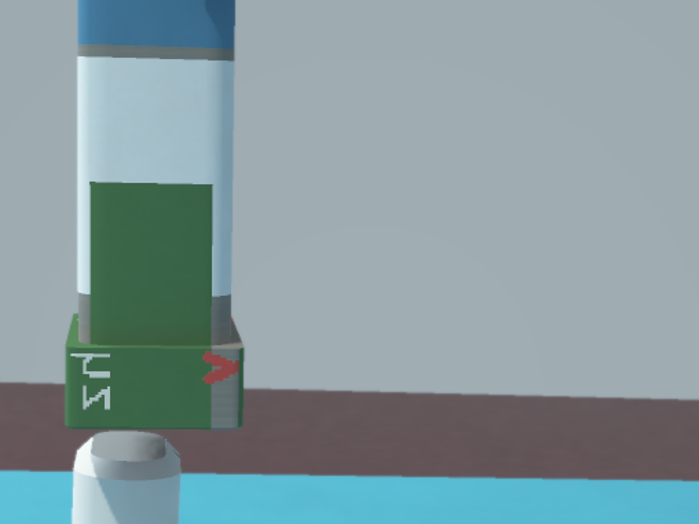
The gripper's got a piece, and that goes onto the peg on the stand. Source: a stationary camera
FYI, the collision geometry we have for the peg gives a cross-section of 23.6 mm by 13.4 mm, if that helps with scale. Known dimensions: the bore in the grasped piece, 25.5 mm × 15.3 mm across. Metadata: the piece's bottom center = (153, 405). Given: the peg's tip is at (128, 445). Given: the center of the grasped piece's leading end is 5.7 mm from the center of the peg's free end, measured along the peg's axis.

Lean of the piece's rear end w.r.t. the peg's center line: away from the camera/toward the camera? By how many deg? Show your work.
If it were straight, the piece would be seen about 80° from end-on
It's seen about 80° from end-on
Its rear end leans 80 - 80 = 0°
Answer: 0°

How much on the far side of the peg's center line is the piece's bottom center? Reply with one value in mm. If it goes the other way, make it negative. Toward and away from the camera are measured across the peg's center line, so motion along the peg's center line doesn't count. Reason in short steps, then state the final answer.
Bottom at (153, 405), peg at (128, 445)
Gap along the axis ≈ 5.7 mm
Pushed straight on, it lands at (151, 449)
Its miss has a component of 3.4 px toward the camera
Scale that way ≈ 1.55 px/mm
Offset = 3.4 / 1.55 = 2.2 mm
Answer: -2.2

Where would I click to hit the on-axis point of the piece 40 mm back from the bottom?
(155, 88)

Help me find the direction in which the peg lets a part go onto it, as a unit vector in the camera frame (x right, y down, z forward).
[-0.06, 0.98, 0.17]

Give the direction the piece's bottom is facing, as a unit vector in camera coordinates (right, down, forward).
[-0.03, 0.98, 0.17]
